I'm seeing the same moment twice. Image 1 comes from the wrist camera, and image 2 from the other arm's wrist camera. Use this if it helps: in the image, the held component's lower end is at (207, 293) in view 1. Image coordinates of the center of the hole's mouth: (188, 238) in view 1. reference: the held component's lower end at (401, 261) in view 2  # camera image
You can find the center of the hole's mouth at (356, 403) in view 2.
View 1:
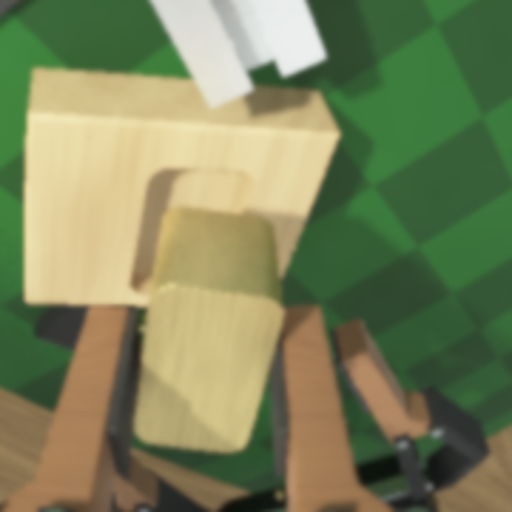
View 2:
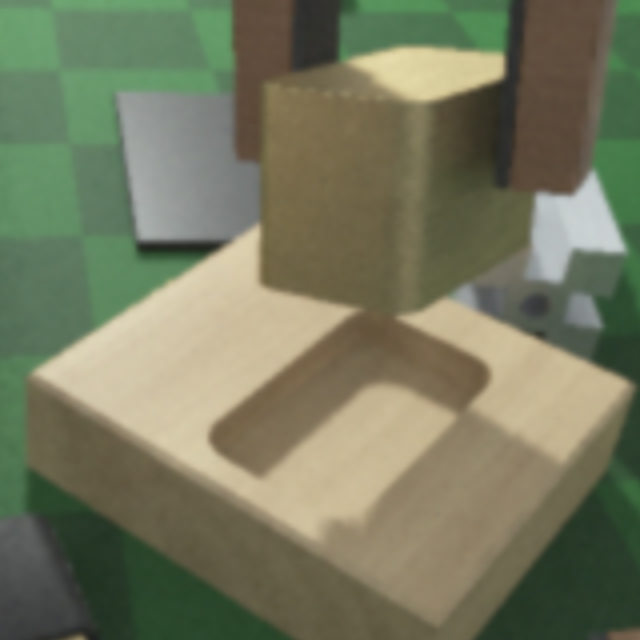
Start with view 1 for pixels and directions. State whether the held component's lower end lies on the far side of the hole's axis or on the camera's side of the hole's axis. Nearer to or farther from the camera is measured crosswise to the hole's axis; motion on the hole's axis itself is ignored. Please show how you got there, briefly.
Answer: View 1: leading end at (207, 293), hole at (188, 238)
View 2: leading end at (401, 261), hole at (356, 403)
Let g be the gap along the axis, d the offset away from view 1's camera, and s the offset to the right in view 1
s ≈ 2.1 mm
In view 1 it looks 15.4 mm out along the axis: 0.74 g + 0.68 d = 15.4
In view 2 it looks 24.8 mm out along the axis: 0.78 g - 0.63 d - 0.09 s = 24.8
Solving: g = 26.8 mm, d = -6.5 mm
Final answer: camera's side
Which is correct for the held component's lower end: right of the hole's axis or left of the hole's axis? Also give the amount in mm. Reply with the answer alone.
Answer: right, 2.1 mm
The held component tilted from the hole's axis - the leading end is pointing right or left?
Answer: right
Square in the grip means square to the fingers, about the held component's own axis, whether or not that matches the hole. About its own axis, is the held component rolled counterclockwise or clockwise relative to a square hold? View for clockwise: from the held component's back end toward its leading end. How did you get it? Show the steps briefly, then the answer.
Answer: Across its leading end, its midline runs from (153, 286) to (259, 300)
Square in the fingers, that would run from (153, 293) to (260, 293)
So it's rolled about 10° clockwise
Final answer: clockwise
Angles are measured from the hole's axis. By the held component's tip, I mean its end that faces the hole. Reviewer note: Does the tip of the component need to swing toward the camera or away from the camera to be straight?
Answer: The tip needs to swing 14° toward the camera.
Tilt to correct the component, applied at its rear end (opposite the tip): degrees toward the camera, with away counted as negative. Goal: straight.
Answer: -14°
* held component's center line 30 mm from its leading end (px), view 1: (202, 375)
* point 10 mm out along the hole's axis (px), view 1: (193, 263)
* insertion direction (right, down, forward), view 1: [-0.18, -0.62, 0.76]
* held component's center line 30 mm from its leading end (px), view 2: (413, 81)
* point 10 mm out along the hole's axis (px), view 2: (364, 358)
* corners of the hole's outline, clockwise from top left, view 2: (192, 440), (364, 302), (504, 369), (345, 529)
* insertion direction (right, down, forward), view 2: [-0.07, 0.80, 0.59]
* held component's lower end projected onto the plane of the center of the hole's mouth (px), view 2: (376, 385)
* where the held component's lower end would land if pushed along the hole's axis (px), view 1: (192, 222)
